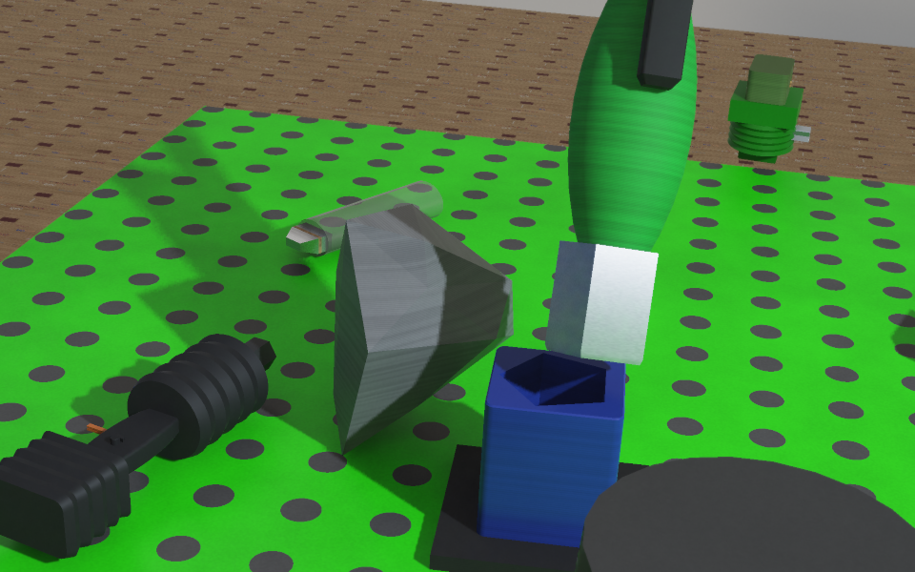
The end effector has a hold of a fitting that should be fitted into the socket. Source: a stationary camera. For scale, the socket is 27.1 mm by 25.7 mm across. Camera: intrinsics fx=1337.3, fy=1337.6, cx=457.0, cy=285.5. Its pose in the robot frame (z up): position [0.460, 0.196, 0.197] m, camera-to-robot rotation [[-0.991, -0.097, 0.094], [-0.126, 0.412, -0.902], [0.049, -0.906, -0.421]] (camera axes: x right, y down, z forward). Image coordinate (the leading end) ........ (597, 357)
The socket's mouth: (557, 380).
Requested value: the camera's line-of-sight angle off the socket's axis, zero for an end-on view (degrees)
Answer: 61°

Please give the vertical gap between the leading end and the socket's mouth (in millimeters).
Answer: 9 mm

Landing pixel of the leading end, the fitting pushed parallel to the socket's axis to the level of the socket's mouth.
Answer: (594, 390)

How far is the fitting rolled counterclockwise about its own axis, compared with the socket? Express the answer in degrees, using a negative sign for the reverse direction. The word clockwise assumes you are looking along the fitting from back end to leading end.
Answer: -1

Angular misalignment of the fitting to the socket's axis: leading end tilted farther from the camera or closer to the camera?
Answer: closer

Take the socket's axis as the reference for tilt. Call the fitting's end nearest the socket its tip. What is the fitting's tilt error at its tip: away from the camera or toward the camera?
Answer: The tip is off by 24° toward the camera.

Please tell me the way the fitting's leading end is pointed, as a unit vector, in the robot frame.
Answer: [0.05, 0.41, -0.91]

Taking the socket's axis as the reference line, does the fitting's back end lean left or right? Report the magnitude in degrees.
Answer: right, 3°

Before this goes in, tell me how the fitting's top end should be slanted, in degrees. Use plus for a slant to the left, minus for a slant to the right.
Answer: +3°

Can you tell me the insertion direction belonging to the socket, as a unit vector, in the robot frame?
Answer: [0.00, 0.00, -1.00]

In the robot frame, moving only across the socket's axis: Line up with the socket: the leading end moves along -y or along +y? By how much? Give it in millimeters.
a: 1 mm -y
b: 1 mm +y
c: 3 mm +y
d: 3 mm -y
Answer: d

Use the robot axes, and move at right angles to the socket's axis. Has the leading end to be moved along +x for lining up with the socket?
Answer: yes

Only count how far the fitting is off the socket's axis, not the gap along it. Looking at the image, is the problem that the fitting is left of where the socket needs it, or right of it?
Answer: It's right of it.

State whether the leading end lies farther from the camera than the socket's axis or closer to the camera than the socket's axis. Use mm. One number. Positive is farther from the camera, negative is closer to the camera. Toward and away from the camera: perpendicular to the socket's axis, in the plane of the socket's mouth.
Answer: -3

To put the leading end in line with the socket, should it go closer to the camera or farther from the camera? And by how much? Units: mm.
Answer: farther, 3 mm

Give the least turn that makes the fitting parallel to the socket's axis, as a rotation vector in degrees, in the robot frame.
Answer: [-24, 3, 0]
